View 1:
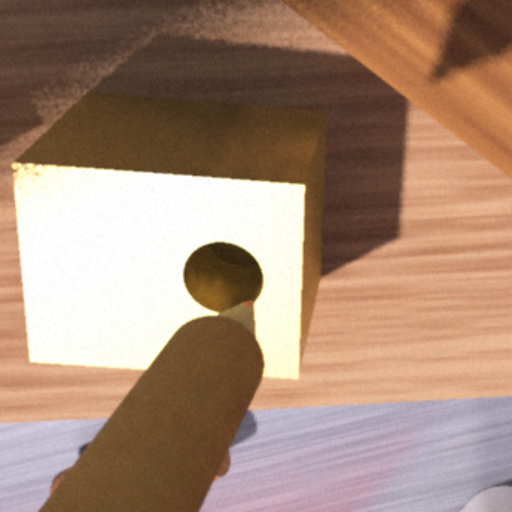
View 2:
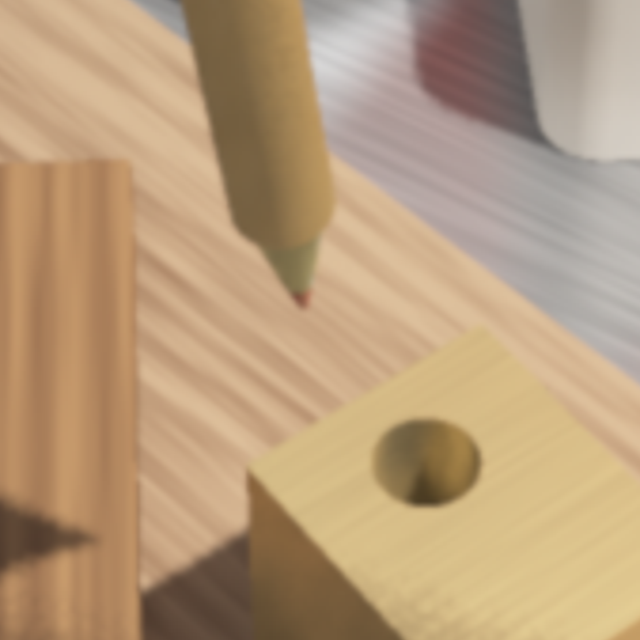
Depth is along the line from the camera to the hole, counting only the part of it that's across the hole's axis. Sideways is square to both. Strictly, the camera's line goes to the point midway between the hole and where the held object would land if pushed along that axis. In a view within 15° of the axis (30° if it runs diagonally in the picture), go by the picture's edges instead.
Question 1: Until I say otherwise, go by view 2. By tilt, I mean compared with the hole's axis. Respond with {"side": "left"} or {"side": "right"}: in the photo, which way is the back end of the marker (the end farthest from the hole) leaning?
{"side": "left"}

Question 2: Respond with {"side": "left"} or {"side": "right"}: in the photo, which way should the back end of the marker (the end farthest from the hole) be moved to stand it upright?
{"side": "right"}

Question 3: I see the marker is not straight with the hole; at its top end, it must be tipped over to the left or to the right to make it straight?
It must be tipped to the right.

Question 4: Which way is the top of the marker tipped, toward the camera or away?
toward

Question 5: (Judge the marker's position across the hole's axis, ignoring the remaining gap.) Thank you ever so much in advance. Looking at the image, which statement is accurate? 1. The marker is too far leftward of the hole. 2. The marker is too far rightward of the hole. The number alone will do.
1

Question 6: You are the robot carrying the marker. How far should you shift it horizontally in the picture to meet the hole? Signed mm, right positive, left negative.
+18 mm

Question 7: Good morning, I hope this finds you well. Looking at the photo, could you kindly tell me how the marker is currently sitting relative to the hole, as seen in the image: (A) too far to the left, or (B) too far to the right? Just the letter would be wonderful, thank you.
A
